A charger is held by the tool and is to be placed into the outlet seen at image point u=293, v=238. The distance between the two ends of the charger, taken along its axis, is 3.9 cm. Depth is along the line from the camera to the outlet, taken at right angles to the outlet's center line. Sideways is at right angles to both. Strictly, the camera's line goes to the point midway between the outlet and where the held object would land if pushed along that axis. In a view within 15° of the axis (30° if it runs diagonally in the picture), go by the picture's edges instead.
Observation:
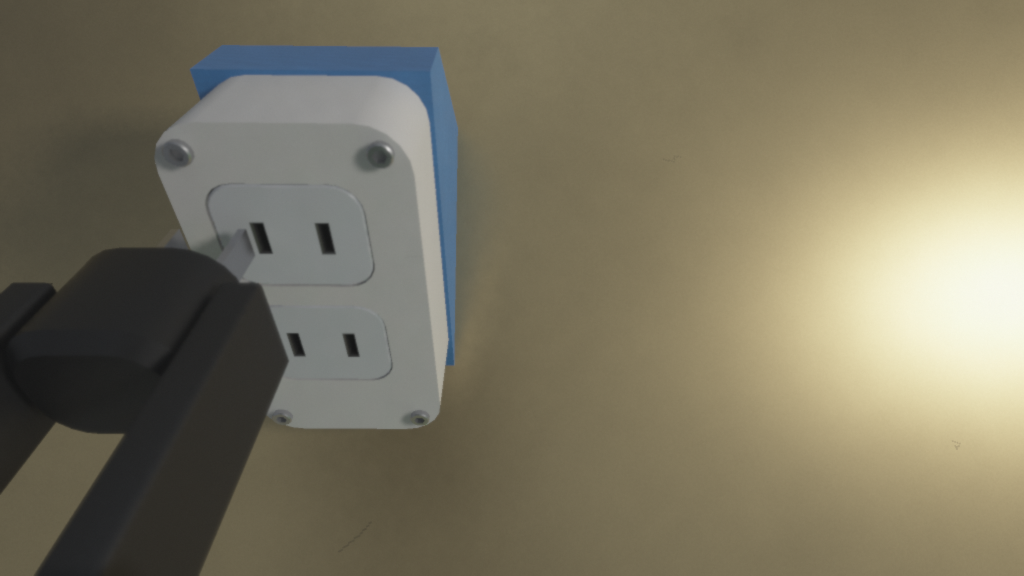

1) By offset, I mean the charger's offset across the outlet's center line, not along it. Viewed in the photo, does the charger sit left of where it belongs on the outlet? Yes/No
Yes
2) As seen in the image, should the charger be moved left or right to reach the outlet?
Right
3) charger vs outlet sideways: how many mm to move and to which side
12 mm, right
